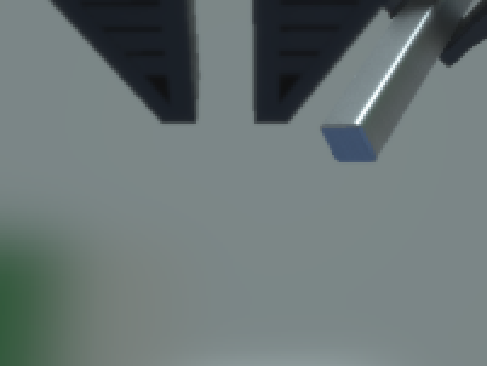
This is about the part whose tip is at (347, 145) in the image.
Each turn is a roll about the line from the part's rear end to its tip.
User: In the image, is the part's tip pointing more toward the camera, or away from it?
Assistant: Toward
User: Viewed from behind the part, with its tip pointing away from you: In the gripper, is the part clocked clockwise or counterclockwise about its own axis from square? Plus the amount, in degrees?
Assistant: Counterclockwise, 30.1 deg
